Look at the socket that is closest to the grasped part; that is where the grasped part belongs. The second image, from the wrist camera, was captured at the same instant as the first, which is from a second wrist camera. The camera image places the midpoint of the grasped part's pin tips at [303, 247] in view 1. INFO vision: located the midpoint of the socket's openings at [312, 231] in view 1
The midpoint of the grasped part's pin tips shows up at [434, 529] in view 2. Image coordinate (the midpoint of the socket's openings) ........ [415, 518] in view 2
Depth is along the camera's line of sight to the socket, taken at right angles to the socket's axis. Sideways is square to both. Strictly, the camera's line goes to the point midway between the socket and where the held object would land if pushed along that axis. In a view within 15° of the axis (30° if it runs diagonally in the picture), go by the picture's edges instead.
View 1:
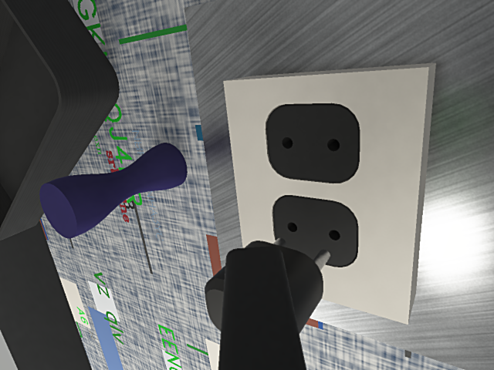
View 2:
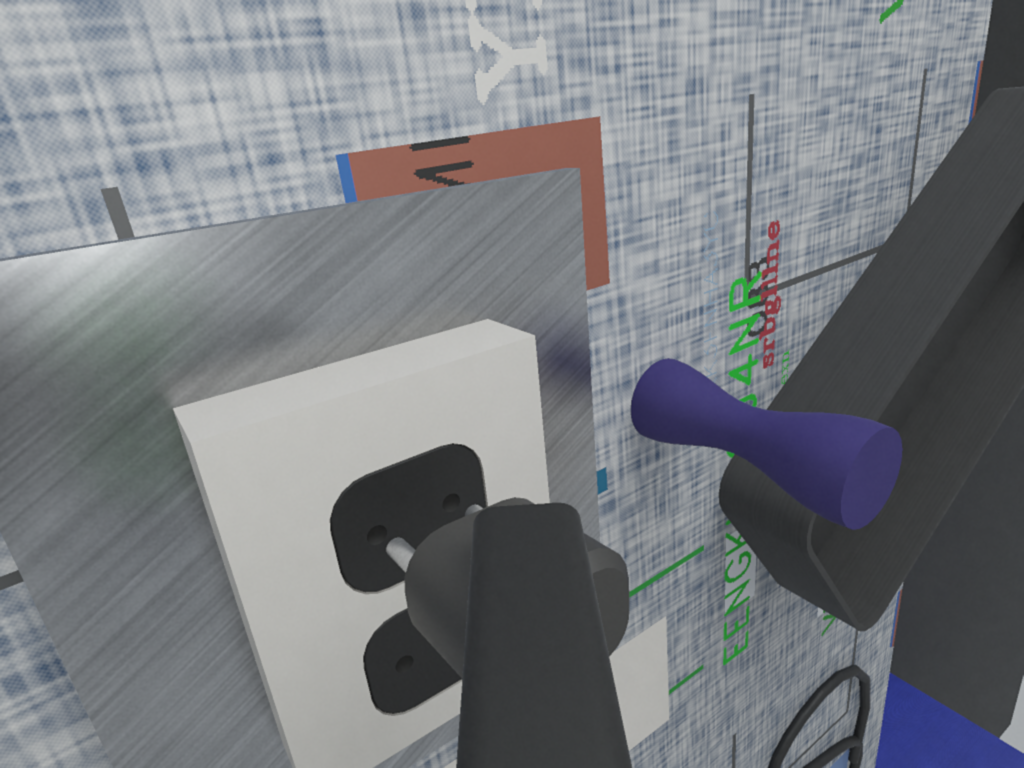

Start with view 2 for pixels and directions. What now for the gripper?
Tilt the grasped part's back end 3° toward the bottom of the picture, pivoting on its tip. Roll it 2° anticlockwise, as seen from its back end. Move the grasped part 1 mm toward the bottom of the picture and 2 mm further from the camera. Then guide it straight in.
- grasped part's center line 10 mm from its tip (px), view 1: [291, 260]
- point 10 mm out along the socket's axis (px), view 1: [303, 242]
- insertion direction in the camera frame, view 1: [0.53, -0.34, 0.78]
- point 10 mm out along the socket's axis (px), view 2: [435, 537]
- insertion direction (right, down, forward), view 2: [-0.56, -0.27, 0.78]
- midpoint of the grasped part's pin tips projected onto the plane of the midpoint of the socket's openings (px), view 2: [413, 509]
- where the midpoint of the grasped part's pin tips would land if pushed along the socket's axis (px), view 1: [312, 236]

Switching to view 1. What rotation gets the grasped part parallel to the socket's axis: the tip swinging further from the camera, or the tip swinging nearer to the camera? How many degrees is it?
3° further

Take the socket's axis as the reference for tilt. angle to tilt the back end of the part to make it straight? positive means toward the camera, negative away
+3°
